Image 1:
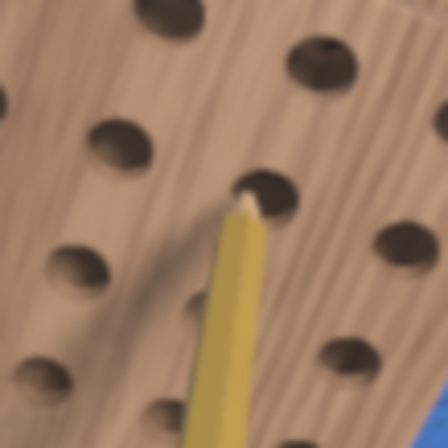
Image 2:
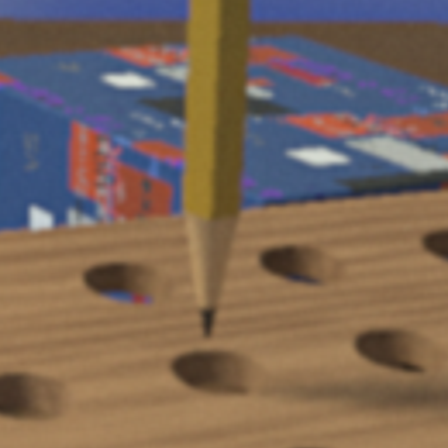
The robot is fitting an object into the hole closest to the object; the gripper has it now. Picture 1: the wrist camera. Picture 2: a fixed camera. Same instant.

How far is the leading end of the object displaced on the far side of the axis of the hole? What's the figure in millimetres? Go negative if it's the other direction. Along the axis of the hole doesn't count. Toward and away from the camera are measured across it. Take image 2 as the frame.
-6.0
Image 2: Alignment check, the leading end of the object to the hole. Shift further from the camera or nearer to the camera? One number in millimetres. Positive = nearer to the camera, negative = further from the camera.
-6.0
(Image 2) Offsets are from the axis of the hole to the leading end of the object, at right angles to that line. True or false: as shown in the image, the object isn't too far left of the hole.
False
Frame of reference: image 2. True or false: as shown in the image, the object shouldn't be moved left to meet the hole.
True
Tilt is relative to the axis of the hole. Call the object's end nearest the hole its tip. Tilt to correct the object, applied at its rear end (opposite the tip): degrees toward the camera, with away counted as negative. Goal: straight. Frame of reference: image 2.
-4°
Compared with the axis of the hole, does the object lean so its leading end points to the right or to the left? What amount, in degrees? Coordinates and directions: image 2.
Right, 5 degrees
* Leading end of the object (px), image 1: [247, 189]
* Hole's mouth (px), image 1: [264, 200]
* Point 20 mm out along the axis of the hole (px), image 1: [256, 261]
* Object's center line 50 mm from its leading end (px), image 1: [226, 337]
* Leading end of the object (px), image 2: [207, 336]
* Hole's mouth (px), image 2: [219, 372]
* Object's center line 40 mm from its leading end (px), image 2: [219, 24]
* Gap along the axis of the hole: 7.5 mm
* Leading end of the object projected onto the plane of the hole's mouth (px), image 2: [199, 391]
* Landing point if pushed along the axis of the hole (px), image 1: [251, 169]
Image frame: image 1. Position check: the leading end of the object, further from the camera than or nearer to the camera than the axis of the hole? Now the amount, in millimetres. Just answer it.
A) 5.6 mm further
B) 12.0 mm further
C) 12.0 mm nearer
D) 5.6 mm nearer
D
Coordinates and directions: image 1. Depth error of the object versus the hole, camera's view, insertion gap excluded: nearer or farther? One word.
nearer
